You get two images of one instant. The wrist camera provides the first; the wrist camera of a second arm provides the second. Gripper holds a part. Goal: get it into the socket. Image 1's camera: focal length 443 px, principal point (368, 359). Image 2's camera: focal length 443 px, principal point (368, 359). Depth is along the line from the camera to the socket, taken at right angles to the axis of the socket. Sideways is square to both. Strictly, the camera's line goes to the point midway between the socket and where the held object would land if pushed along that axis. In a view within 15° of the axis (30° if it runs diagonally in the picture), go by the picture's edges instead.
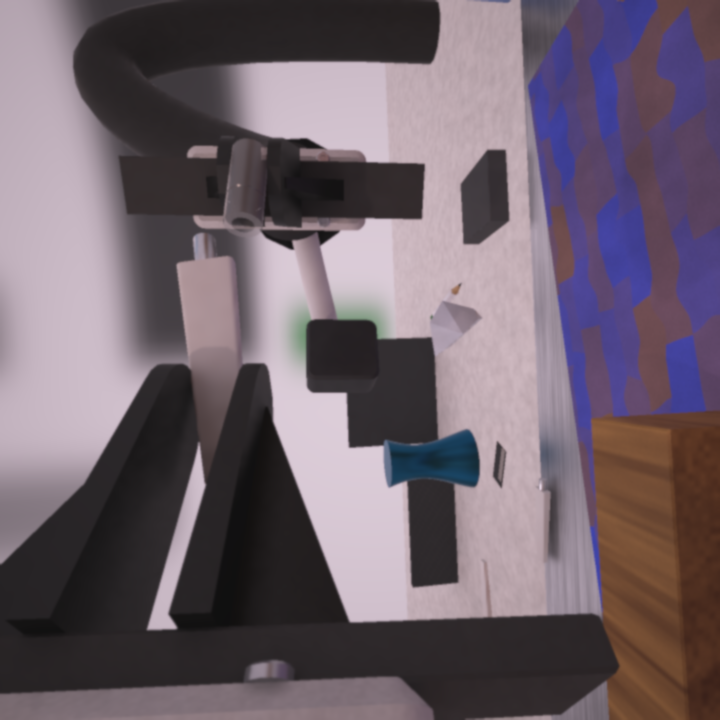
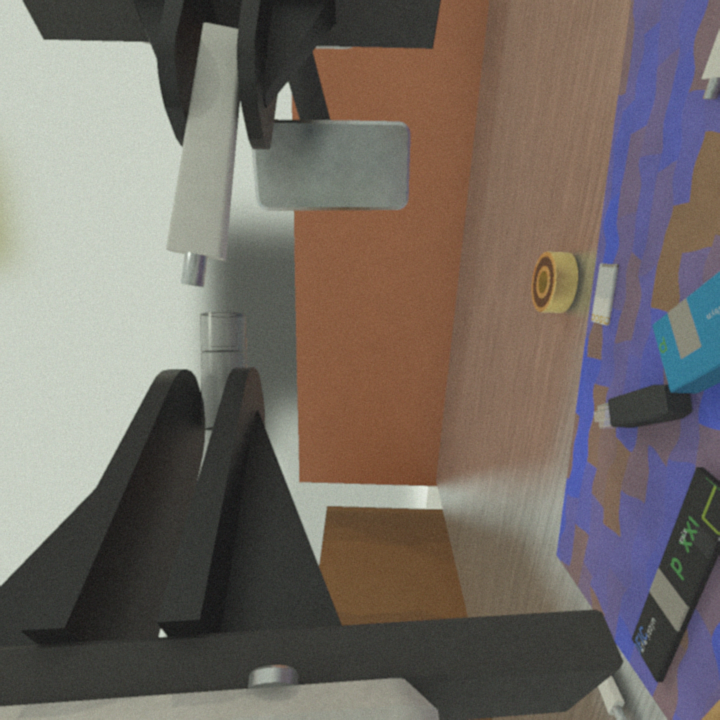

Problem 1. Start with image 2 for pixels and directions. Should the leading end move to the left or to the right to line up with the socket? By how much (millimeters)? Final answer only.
right, 6.1 mm
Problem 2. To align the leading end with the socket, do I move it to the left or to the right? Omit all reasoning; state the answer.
right
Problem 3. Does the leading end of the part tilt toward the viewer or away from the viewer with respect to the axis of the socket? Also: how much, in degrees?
away, 8°
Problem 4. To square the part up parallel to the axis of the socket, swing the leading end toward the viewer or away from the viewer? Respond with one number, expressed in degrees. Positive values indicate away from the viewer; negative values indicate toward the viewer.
-8
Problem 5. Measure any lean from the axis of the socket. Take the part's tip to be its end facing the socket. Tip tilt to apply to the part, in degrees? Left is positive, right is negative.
-8°
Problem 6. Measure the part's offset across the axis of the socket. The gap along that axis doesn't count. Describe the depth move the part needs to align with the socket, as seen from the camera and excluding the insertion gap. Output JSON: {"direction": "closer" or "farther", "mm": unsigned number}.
{"direction": "closer", "mm": 5.4}
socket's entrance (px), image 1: (242, 225)
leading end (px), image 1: (204, 238)
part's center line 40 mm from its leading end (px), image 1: (221, 409)
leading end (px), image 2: (192, 285)
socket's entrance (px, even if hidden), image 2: (223, 314)
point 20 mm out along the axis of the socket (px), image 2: (221, 221)
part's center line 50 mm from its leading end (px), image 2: (222, 51)
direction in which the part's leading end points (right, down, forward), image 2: [-0.15, 0.99, 0.06]
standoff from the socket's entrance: 7.0 mm
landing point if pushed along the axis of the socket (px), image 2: (193, 317)
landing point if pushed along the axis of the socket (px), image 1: (207, 214)
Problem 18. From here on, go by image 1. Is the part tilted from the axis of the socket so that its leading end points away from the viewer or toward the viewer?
toward
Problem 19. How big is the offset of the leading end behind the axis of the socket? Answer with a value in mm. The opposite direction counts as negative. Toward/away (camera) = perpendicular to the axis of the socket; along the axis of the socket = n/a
-1.1
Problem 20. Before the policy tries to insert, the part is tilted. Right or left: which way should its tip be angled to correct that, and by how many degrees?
Right, 11 degrees
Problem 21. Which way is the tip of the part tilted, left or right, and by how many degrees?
Left, 11 degrees
